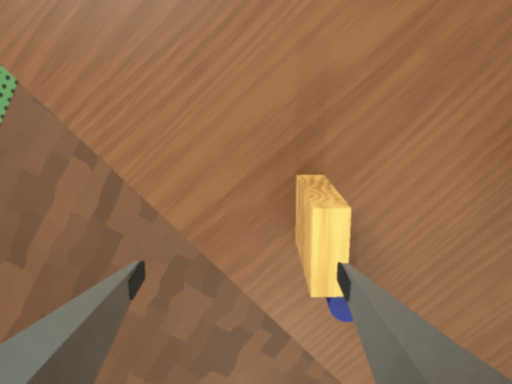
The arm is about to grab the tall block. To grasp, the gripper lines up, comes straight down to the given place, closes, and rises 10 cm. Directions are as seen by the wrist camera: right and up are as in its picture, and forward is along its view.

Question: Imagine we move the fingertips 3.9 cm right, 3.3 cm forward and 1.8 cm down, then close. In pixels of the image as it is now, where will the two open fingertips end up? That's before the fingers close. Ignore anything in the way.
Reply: (254, 295) and (408, 296)

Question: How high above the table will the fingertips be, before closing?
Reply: 7.8 cm

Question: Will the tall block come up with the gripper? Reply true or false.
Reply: false

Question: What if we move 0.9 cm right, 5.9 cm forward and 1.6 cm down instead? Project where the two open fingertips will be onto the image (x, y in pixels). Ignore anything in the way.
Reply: (196, 278) and (331, 279)

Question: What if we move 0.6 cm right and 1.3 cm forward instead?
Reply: (170, 262) and (346, 263)

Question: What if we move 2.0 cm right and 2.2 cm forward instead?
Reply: (208, 258) and (374, 260)

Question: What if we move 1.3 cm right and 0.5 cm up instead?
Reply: (180, 254) and (372, 255)

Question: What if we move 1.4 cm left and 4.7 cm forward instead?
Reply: (143, 248) and (287, 250)

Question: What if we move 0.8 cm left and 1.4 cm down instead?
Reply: (122, 309) and (314, 311)

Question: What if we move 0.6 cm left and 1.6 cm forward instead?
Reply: (141, 261) and (313, 262)
